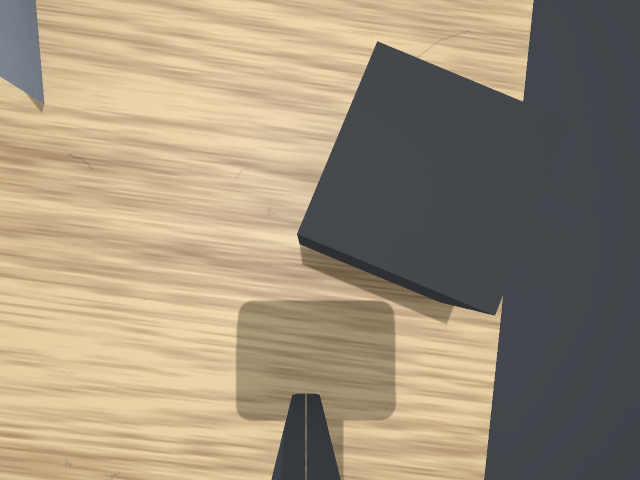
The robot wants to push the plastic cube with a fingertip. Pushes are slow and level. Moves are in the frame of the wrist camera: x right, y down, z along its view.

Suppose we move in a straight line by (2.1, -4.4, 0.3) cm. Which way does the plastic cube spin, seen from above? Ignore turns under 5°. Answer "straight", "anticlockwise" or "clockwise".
straight

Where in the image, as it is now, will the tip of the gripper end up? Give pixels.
(384, 237)
